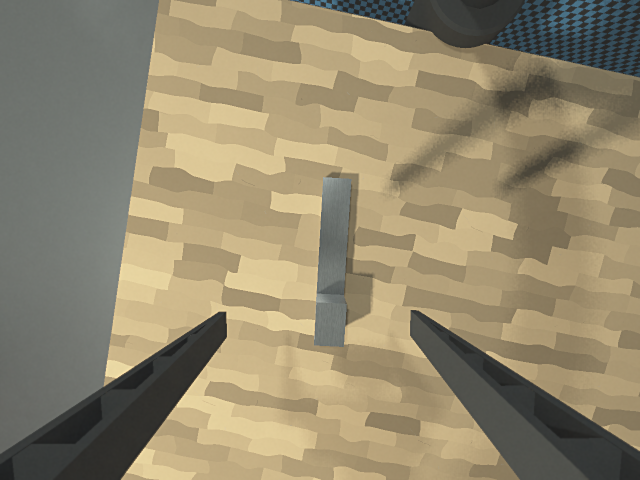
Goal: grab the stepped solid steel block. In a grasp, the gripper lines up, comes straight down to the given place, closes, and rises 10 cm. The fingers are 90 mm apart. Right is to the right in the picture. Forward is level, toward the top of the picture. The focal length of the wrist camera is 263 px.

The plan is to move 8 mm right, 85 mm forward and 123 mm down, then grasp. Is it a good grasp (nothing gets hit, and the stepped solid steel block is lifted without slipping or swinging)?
No.

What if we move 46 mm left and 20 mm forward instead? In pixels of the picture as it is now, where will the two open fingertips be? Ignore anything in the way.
(129, 283) and (316, 282)

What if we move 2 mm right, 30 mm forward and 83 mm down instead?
(263, 246) and (376, 245)

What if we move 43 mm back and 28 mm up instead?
(205, 457) and (431, 455)

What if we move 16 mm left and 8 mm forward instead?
(194, 308) and (378, 307)

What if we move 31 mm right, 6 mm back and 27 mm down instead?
(295, 315) and (446, 314)

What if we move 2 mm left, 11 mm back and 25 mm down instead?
(238, 325) and (391, 324)

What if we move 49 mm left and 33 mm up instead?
(60, 361) and (308, 358)
